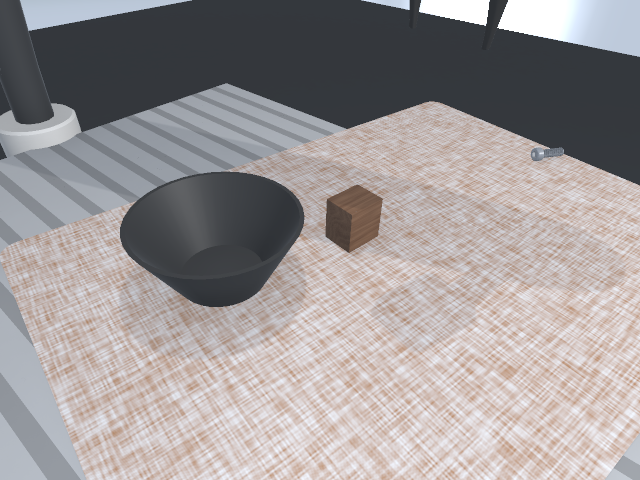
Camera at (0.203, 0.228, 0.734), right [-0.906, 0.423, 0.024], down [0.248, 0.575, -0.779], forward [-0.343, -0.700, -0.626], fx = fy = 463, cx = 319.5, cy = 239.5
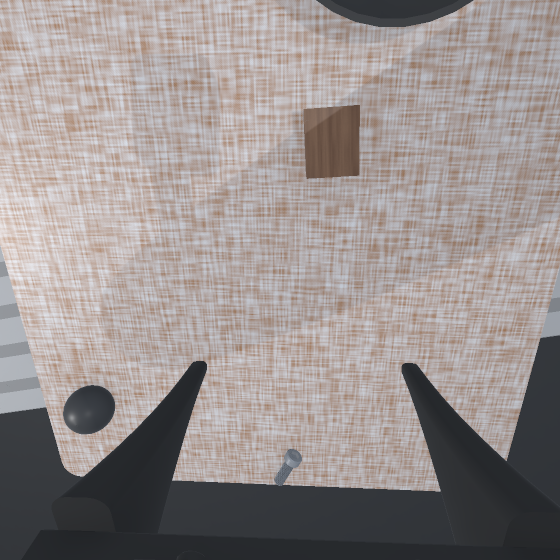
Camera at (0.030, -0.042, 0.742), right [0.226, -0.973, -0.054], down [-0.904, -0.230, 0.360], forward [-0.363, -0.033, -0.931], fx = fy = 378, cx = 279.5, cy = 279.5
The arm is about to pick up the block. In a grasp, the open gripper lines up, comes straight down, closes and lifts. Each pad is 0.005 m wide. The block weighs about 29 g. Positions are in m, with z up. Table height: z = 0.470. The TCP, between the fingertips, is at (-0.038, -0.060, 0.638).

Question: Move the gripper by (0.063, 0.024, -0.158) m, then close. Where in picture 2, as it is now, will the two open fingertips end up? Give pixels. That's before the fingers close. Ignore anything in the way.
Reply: (242, 141) and (339, 139)

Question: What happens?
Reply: A finger hits the block on the way in.

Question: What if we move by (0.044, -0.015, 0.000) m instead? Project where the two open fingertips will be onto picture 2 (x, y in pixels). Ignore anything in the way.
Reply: (281, 252) and (507, 250)

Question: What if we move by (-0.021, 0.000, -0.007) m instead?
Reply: (202, 400) and (376, 403)

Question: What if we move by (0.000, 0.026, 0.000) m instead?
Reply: (130, 348) and (323, 350)

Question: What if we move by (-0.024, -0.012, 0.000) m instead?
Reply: (229, 429) and (411, 432)
